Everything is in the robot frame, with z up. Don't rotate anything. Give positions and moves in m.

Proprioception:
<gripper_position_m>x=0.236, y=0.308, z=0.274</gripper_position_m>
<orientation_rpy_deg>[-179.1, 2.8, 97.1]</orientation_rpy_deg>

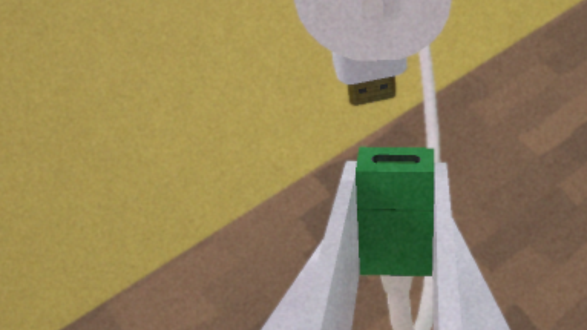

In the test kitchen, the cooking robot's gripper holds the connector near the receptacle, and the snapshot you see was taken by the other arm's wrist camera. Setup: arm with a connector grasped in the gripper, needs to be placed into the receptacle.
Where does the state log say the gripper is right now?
x=0.236, y=0.308, z=0.274
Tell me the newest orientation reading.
[-179.1, 2.8, 97.1]
